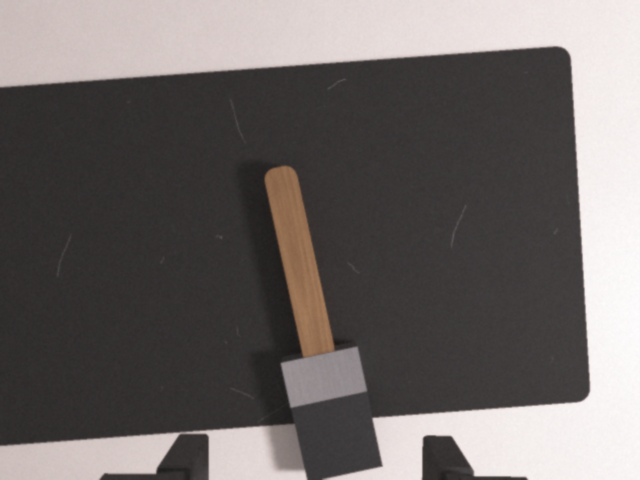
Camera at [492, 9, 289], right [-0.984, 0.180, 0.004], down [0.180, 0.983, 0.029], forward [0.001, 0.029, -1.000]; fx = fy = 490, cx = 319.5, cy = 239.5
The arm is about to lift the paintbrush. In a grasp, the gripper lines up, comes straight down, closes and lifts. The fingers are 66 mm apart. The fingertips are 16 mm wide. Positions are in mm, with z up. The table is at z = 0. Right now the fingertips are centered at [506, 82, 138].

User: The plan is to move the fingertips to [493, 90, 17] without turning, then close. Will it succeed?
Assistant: No
